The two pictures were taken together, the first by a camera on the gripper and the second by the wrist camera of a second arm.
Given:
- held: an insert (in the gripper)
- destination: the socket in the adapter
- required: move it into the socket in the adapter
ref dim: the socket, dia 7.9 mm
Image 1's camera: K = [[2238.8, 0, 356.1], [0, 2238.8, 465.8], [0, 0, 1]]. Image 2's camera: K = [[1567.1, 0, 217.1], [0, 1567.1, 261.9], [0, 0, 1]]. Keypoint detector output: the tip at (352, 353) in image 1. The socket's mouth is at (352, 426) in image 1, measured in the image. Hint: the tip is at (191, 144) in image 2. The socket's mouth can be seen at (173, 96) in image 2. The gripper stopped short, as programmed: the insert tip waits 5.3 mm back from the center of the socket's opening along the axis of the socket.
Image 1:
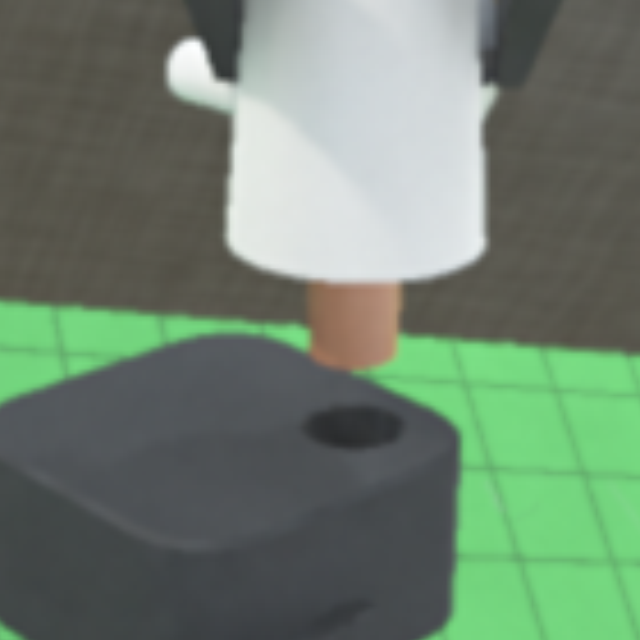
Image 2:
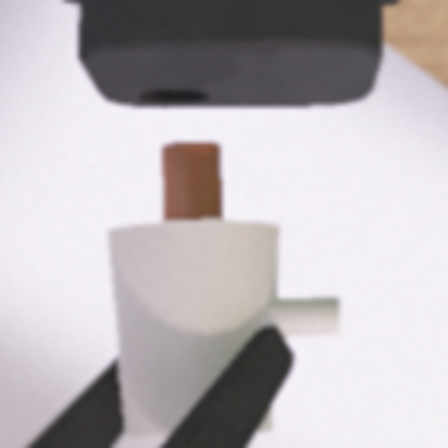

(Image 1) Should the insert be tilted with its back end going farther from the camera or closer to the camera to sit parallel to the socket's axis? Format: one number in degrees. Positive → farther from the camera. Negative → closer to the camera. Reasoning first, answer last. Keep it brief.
Tip at (352, 353)
20 mm back along its center line: (358, 109)
If it were straight, that would be at (359, 112)
The difference has a component of 3.0 px farther from the camera
At about 4.1 px/mm, that's 3.0 / 4.1 = 0.7 mm
Its back end leans asin(0.7 / 20) = 2° that way, so its tip points closer to the camera
So: -2
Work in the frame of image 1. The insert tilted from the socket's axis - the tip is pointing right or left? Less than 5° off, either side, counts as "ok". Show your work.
Tip at (352, 353)
20 mm back along its center line: (358, 109)
If it were straight, that would be at (359, 112)
The difference has a component of 0.6 px left
At about 13.16 px/mm, that's 0.6 / 13.16 = 0.0 mm
Its back end leans asin(0.0 / 20) = 0° that way
So: ok
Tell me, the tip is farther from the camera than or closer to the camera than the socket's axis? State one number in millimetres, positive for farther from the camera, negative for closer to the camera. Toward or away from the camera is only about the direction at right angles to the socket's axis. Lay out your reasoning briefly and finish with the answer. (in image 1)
Image 1: tip at (352, 353), socket at (352, 426)
Image 2: tip at (191, 144), socket at (173, 96)
Let g be the gap along the axis, d the offset away from image 1's camera, and s the offset to the right in image 1
s ≈ -0.2 mm
In image 1 it looks 5.8 mm out along the axis: 0.9 g + 0.44 d = 5.8
In image 2 it looks 2.0 mm across the axis (right is positive): 0.76 d - 0.65 s = 2.0
Solving: g = 5.2 mm, d = 2.5 mm
So: 2.5
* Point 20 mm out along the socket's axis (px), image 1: (359, 189)
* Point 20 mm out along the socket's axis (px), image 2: (173, 271)
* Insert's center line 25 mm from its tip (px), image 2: (197, 363)
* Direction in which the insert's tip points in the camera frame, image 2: [-0.03, -1.00, 0.08]
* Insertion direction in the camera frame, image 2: [0.00, -1.00, 0.10]
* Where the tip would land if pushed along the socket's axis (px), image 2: (190, 99)
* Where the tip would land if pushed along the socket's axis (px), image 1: (351, 412)
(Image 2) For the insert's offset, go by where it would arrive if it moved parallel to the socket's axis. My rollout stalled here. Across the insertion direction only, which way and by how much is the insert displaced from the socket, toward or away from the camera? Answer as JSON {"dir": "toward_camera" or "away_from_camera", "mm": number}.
{"dir": "away_from_camera", "mm": 1.5}
